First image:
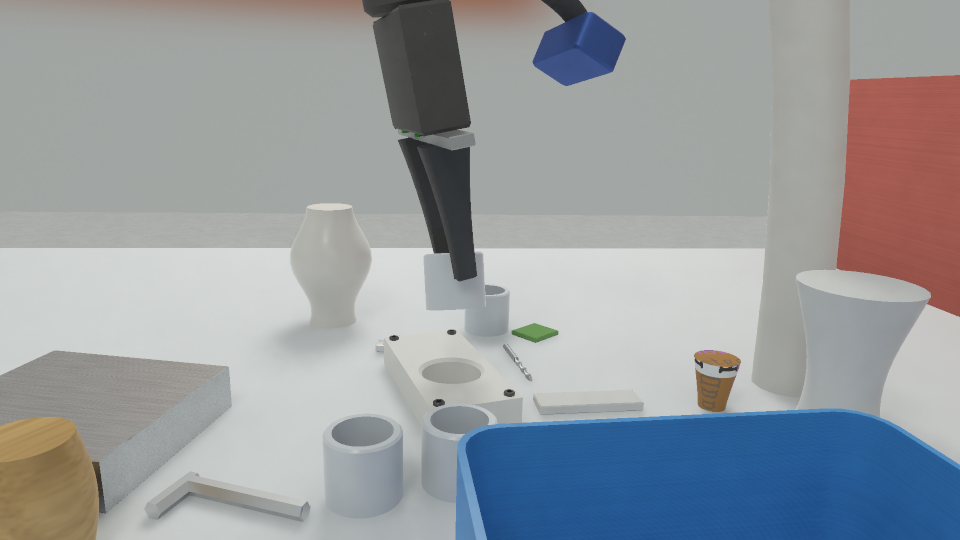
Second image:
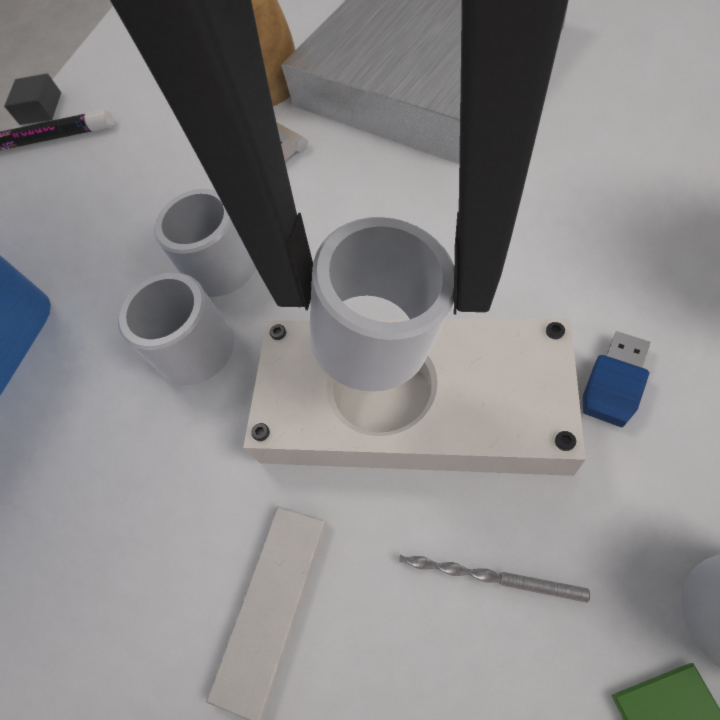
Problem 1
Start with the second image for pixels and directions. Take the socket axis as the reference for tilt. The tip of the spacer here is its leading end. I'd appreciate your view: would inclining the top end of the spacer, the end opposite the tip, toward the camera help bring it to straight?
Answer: No
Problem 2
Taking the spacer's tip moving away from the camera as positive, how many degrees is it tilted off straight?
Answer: 5°
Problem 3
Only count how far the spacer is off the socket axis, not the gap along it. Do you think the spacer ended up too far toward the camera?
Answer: Yes
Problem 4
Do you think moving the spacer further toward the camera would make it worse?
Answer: Yes
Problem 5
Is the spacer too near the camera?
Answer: Yes
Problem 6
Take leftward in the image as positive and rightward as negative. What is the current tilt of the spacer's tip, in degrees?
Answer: 14°
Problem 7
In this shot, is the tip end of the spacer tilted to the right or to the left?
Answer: It's tilted to the left.
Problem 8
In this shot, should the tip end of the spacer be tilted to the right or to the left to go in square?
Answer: It should be tilted to the right.
